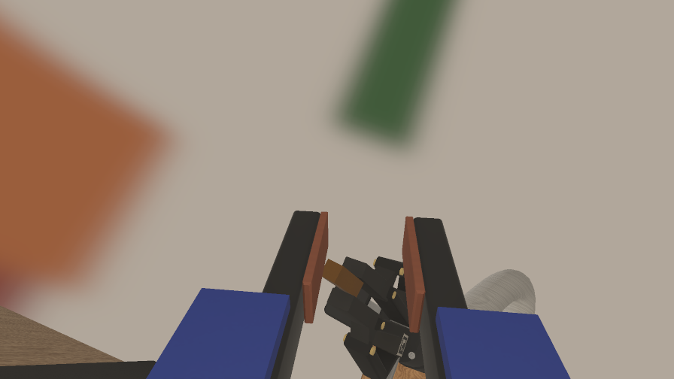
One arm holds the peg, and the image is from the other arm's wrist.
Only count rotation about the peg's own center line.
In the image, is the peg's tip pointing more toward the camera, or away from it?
toward
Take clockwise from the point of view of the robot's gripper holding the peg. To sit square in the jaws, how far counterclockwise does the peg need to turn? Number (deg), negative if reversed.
-6
